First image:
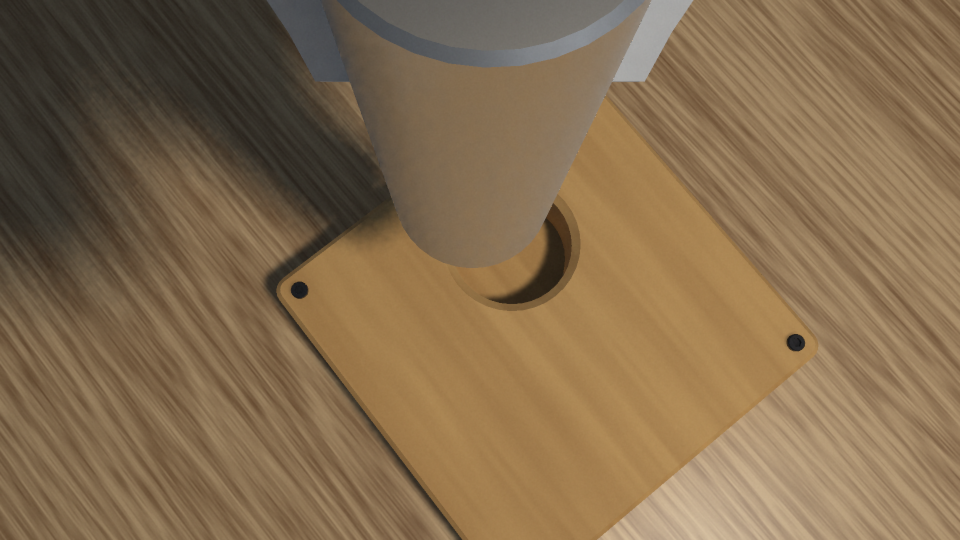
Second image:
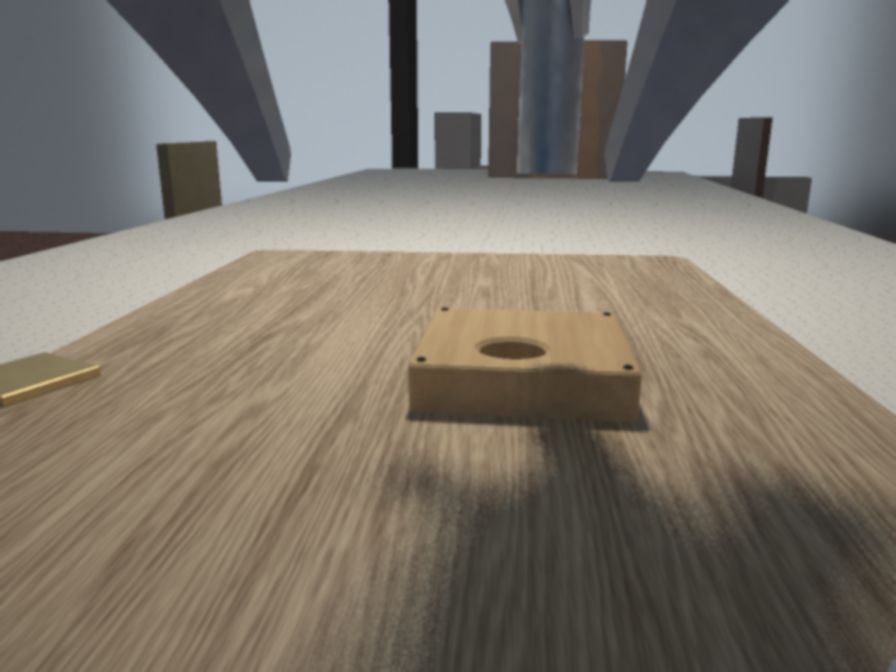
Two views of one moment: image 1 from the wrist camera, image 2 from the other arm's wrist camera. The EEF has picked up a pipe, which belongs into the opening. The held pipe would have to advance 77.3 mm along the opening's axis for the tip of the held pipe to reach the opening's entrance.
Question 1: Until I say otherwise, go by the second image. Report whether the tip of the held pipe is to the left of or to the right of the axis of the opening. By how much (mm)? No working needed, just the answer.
right, 12.2 mm
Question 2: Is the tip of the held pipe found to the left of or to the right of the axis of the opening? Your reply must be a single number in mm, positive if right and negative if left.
12.2
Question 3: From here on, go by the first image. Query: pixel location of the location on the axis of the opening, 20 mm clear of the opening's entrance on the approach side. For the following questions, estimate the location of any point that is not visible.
(515, 224)
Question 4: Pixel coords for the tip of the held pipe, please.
(472, 190)
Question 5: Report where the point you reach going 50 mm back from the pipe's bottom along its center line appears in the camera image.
(478, 76)
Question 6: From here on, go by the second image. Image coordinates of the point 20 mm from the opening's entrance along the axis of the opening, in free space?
(513, 304)
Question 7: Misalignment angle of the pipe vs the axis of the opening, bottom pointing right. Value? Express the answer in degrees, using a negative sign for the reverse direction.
0
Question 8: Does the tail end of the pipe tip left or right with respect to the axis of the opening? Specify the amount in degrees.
0 degrees
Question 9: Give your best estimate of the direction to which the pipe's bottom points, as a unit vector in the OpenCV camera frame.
[-0.01, 0.97, 0.25]
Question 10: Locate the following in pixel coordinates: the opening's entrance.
(512, 347)
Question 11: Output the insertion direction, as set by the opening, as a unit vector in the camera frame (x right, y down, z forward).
[0.00, 0.96, 0.29]
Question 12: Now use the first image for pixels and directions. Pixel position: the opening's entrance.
(511, 242)
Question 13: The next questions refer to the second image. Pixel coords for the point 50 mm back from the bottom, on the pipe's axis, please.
(552, 46)
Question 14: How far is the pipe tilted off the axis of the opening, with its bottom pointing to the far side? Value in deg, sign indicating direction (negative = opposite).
-2
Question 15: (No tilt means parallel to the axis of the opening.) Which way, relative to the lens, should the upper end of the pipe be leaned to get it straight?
Toward the lens
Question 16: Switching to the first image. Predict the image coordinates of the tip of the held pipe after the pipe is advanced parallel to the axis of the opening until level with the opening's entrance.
(474, 274)
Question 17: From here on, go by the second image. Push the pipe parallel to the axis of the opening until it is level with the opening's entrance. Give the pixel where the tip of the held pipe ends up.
(539, 348)
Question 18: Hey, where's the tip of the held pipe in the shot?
(546, 173)
